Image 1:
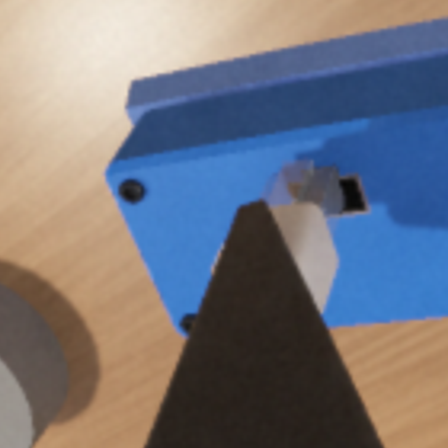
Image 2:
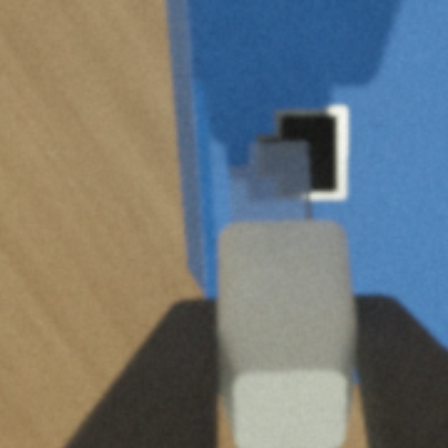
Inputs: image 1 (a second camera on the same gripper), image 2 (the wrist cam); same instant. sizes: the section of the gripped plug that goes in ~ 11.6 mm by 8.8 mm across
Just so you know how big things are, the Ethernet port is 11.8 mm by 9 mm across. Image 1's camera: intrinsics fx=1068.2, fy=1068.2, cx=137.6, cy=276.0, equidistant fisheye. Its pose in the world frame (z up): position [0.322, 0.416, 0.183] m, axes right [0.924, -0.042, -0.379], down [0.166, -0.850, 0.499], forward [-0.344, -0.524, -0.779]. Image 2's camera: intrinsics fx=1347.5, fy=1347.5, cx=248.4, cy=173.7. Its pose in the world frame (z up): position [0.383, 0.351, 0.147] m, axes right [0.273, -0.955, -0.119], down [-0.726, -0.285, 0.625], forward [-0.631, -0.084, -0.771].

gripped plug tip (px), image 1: (307, 186)
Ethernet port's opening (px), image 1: (328, 198)
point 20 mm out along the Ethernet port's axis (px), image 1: (303, 269)
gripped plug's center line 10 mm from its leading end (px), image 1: (294, 220)
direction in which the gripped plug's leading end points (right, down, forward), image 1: [0.33, -0.61, 0.72]
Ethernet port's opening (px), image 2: (310, 154)
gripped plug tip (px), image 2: (277, 180)
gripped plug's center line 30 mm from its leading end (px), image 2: (287, 372)
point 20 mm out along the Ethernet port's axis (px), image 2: (320, 272)
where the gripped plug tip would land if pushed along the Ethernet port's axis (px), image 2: (276, 171)
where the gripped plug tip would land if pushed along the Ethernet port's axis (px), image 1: (309, 180)
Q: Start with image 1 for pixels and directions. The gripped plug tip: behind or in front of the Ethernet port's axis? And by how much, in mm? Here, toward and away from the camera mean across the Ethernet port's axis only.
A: in front, 2 mm
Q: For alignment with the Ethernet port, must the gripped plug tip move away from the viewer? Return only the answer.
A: yes
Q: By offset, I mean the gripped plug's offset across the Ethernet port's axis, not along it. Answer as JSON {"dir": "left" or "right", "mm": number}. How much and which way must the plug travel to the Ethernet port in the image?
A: {"dir": "right", "mm": 4}
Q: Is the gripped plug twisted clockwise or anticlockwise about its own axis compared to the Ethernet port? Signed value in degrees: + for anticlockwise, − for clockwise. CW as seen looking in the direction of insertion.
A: -1
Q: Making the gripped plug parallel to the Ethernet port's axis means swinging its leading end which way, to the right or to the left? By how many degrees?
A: 0 deg
